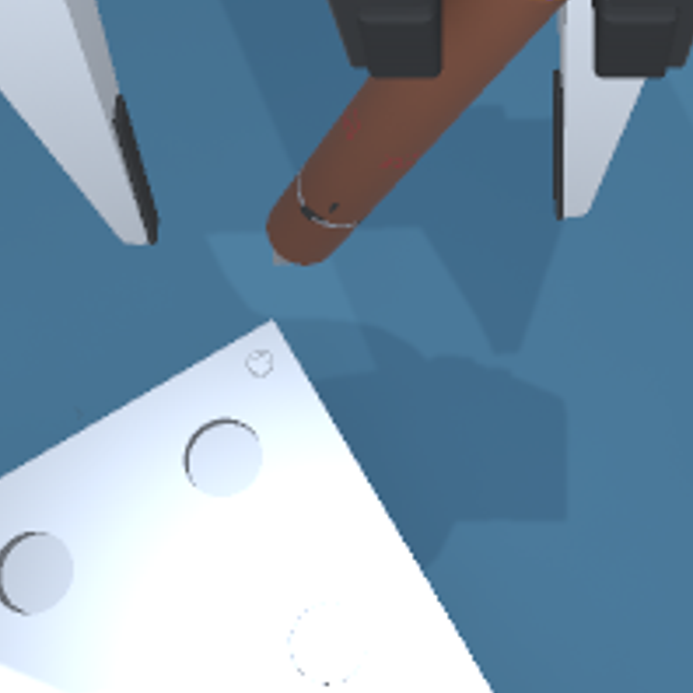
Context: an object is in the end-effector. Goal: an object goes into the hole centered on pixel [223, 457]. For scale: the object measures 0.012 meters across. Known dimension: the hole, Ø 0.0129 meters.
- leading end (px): (276,261)
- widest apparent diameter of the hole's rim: 80 px
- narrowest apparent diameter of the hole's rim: 76 px
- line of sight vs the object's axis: 19 degrees
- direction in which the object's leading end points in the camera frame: [-0.34, 0.34, 0.88]
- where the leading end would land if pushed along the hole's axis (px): (277,268)
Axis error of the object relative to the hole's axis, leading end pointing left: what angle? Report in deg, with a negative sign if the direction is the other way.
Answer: 14
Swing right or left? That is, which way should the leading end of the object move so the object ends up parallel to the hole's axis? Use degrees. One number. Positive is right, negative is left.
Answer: 14
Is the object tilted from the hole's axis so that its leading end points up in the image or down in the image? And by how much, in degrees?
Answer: 4 degrees down
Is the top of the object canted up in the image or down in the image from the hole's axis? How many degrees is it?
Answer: 4 degrees up
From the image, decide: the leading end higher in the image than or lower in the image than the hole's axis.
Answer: higher
